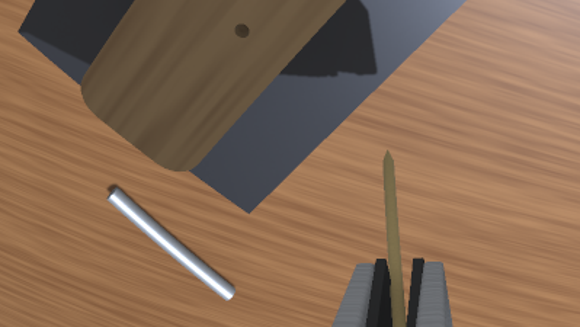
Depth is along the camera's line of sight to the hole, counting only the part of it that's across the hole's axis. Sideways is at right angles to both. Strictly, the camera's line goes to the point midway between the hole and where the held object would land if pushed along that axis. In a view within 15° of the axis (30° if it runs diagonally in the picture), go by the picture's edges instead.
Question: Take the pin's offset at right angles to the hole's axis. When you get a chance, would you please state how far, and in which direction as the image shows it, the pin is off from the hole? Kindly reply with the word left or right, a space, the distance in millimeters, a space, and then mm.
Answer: right 30.1 mm
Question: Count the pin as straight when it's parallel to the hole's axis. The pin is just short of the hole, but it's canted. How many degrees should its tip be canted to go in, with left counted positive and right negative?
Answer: -10°
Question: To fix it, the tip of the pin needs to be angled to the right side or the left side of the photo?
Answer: It needs to be angled to the right side.
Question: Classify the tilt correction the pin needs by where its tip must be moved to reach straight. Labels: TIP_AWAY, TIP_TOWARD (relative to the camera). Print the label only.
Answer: TIP_AWAY
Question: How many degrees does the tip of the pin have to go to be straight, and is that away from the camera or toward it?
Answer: 3°, away from the camera
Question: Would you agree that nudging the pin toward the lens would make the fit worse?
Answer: No
